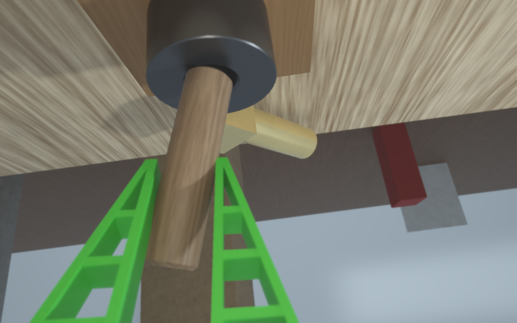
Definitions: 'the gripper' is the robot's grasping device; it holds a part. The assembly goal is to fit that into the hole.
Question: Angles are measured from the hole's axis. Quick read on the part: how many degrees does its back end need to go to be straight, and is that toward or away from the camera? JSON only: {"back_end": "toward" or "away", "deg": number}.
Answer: {"back_end": "toward", "deg": 4}
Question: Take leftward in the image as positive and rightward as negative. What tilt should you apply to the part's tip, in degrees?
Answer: 14°
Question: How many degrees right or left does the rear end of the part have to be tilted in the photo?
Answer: 14° right.
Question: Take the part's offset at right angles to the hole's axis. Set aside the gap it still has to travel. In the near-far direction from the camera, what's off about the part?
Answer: It's too near the camera.
